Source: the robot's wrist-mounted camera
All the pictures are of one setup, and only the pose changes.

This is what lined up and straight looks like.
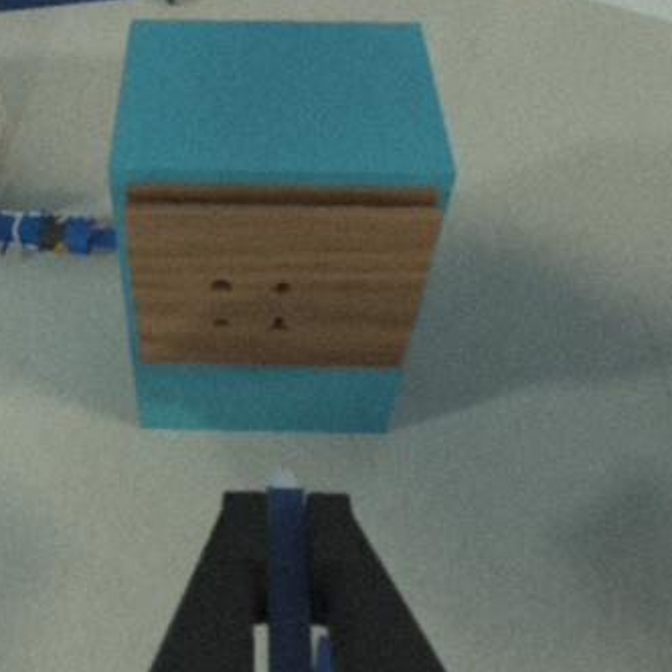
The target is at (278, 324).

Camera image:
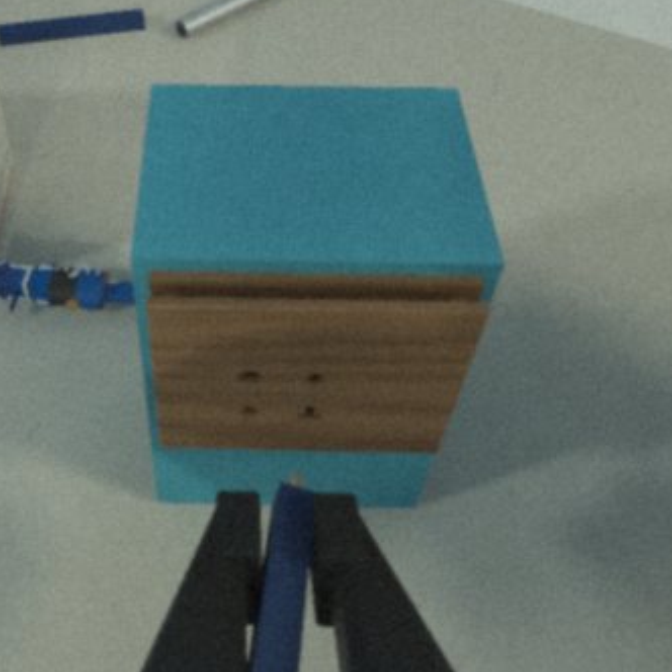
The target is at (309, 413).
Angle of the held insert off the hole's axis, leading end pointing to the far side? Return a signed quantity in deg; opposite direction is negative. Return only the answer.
+19.4

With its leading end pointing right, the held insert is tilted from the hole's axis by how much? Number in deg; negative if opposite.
+7.0

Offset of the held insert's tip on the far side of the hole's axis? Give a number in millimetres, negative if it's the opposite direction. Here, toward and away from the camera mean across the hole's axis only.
-0.3

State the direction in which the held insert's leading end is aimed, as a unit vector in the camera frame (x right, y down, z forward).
[0.17, -0.45, 0.87]

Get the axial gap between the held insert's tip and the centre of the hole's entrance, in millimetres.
12.3 mm

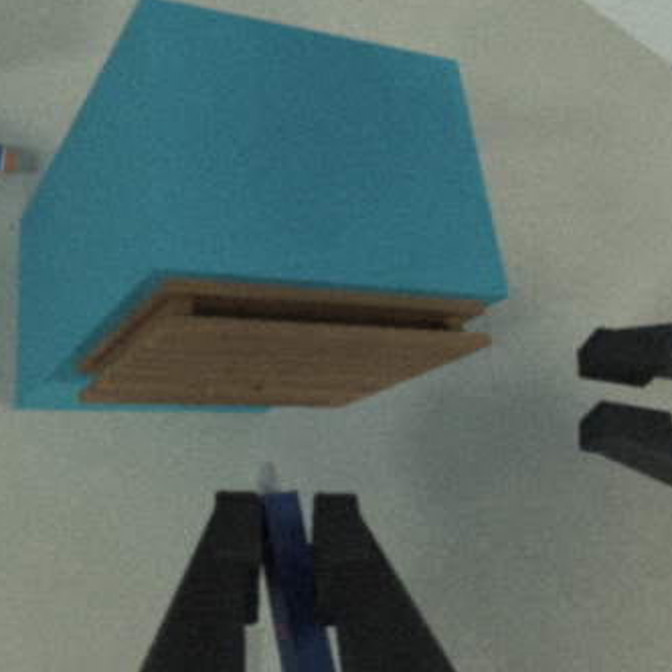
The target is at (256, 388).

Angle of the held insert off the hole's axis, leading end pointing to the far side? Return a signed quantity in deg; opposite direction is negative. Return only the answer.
+2.4

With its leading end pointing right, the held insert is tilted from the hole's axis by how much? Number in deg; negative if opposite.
-6.2

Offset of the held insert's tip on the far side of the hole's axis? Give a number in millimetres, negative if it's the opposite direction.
-1.0

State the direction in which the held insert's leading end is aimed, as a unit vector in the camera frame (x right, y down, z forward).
[-0.18, -0.87, 0.45]

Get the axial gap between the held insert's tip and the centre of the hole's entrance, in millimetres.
13.0 mm

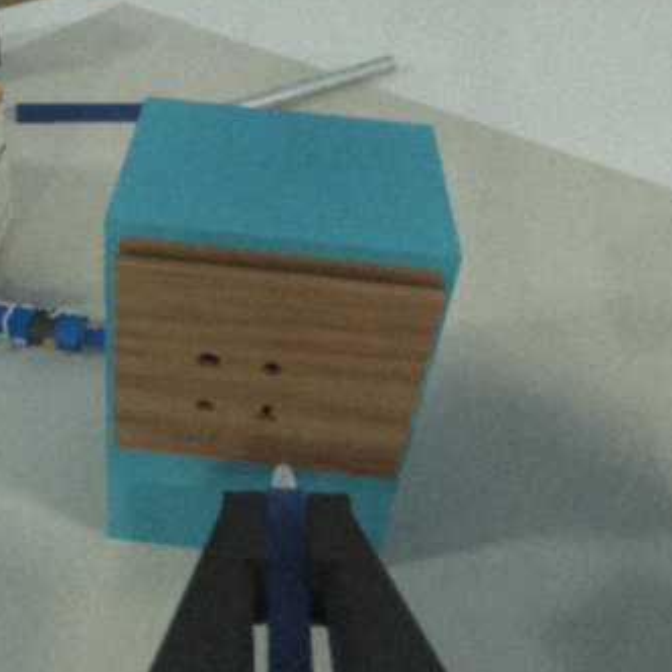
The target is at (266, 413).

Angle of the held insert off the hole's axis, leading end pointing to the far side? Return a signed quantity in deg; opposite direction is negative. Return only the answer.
-11.9

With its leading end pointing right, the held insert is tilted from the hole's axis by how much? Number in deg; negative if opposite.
-3.9

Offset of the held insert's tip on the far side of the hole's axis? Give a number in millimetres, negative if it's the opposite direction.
0.0

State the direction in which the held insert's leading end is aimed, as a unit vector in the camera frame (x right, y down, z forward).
[0.02, -0.72, 0.69]

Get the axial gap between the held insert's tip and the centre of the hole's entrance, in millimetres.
11.5 mm

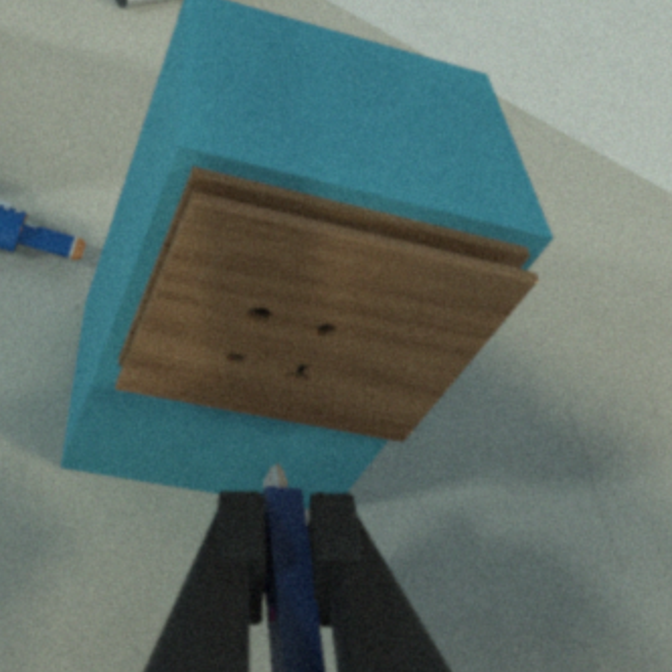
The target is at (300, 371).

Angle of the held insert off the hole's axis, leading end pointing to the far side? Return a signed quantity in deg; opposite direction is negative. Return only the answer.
-1.2

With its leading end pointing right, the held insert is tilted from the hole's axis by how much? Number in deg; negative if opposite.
-2.7

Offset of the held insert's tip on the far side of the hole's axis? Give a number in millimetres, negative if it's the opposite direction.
+15.4

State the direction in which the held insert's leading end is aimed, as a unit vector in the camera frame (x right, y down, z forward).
[-0.05, -0.69, 0.73]

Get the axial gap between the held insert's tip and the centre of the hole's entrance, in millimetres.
8.4 mm

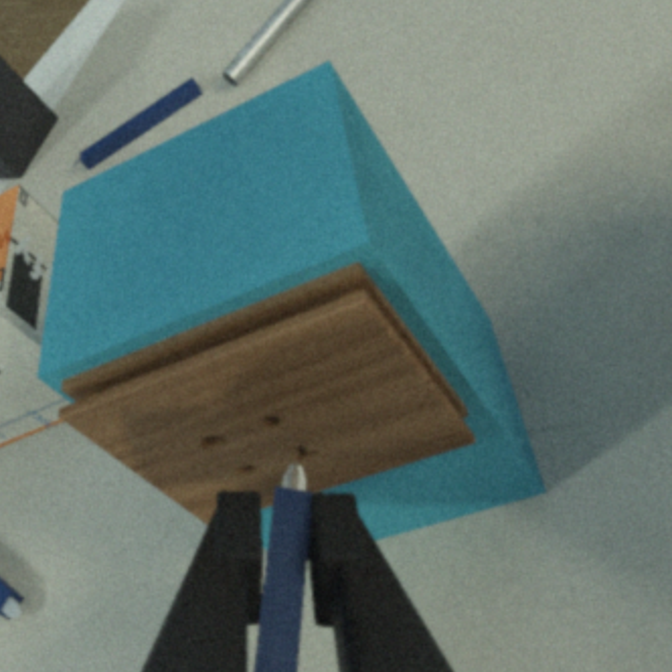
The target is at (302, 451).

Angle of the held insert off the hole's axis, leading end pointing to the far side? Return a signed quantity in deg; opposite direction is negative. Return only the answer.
-4.7

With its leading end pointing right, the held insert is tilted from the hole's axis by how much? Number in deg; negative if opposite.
+11.4

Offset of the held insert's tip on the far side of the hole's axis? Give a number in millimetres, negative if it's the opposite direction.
+0.4

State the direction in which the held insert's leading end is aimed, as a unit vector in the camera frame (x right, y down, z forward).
[0.15, -0.76, 0.63]

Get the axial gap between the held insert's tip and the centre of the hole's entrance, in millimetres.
2.1 mm

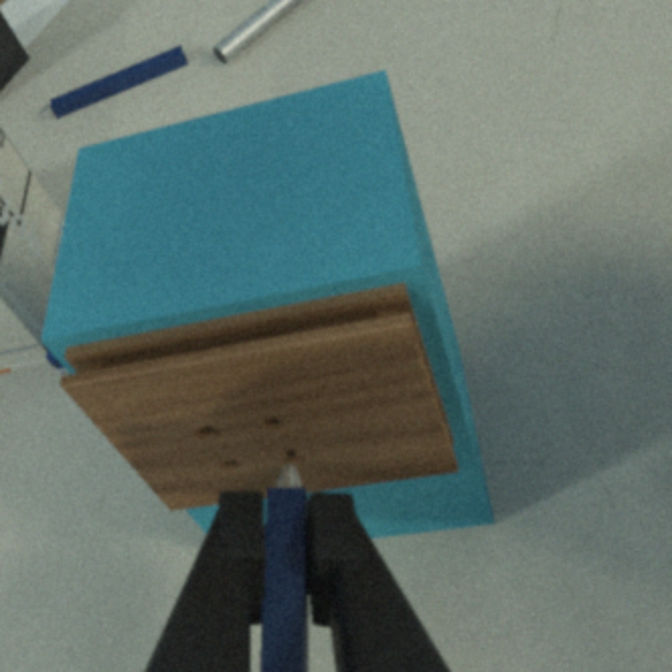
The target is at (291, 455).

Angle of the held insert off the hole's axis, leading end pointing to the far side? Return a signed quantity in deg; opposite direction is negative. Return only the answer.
+1.2

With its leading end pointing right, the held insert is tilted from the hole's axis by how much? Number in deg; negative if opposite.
+3.1

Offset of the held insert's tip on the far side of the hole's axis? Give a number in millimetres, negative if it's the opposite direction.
+2.1

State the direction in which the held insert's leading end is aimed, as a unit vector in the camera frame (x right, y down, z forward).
[0.08, -0.71, 0.70]

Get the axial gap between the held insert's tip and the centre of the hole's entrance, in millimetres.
0.7 mm
